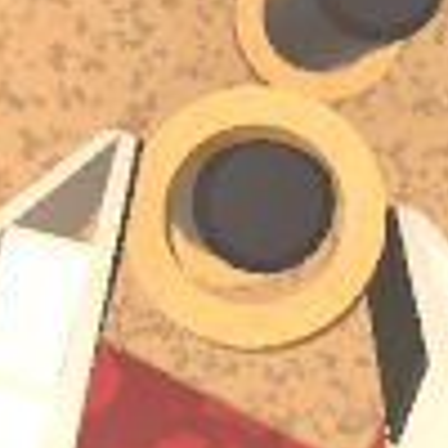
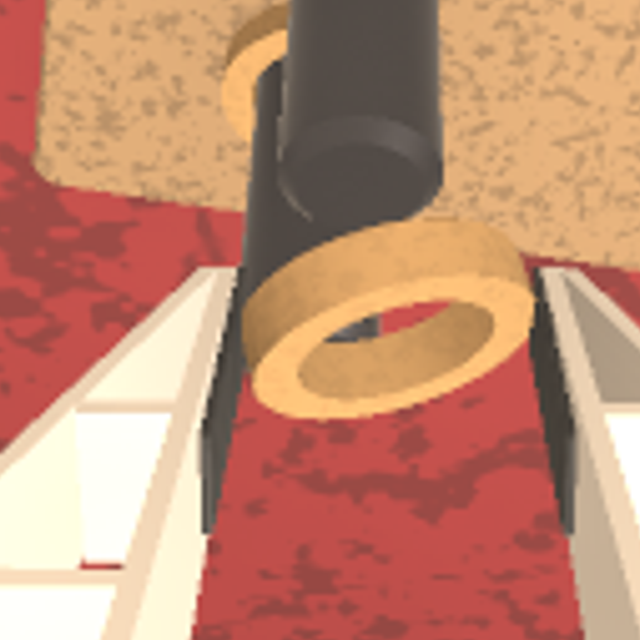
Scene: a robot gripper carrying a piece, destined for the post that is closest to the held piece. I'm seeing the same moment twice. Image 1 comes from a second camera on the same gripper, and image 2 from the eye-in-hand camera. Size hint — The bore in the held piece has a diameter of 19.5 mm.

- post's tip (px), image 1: [266, 201]
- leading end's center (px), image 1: [259, 224]
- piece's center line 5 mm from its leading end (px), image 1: [254, 214]
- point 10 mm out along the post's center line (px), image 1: [277, 203]
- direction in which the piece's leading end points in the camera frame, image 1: [0.10, 0.35, 0.93]
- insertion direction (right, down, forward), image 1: [-0.12, 0.11, 0.99]
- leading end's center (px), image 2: [380, 294]
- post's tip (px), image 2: [360, 188]
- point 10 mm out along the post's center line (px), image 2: [358, 262]
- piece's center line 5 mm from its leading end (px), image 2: [393, 339]
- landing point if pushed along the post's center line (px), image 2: [381, 171]
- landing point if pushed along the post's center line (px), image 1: [242, 219]
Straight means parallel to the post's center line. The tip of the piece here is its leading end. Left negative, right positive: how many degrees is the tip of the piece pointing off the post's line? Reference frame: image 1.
12°
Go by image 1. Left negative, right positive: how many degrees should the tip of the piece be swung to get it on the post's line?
-12°
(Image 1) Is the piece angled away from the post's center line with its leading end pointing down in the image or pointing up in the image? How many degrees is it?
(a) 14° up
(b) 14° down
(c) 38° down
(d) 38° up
b
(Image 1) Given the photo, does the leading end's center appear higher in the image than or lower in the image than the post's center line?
lower
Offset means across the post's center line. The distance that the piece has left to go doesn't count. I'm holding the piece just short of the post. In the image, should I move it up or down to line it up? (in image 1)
up
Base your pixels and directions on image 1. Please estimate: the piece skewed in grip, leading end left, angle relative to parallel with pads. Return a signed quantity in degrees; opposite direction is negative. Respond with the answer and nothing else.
-16
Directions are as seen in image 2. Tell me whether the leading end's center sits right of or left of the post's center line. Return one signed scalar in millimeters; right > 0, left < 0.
2.2
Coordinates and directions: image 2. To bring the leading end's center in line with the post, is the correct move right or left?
left
